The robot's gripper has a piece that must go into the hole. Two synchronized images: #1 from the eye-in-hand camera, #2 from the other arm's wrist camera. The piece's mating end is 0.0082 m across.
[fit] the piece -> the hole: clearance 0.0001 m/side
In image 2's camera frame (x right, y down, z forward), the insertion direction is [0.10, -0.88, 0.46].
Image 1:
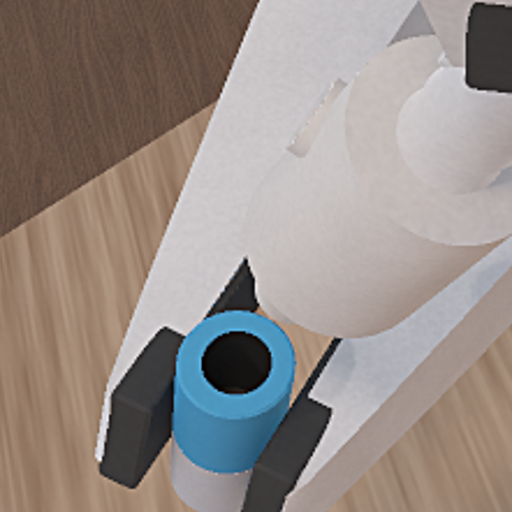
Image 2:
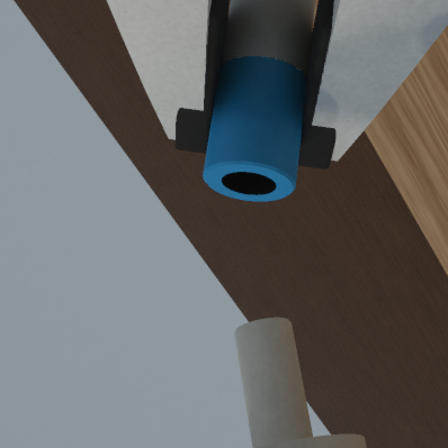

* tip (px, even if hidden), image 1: (288,290)
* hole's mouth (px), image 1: (236,362)
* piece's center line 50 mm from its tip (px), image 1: (460,130)
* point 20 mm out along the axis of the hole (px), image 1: (245,291)
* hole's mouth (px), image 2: (248,183)
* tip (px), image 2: (262,326)
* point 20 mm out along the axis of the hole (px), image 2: (231,310)
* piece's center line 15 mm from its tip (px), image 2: (281,434)
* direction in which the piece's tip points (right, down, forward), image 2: [-0.19, -0.88, 0.44]
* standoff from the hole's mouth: 0.0222 m
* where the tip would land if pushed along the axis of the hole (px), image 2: (279,183)
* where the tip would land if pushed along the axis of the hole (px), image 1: (276,369)

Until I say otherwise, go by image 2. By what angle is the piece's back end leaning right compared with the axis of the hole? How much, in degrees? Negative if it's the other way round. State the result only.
16

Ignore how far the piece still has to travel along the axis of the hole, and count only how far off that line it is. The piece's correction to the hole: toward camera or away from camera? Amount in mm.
Away from camera, 1.4 mm.

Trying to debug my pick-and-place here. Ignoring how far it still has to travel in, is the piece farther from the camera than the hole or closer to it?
Closer

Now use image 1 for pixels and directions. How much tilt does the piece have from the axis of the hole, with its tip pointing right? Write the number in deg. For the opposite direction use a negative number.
-15

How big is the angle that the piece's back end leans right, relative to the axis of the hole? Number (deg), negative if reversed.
15

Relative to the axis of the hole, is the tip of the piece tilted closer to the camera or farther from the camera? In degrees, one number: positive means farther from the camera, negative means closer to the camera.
6
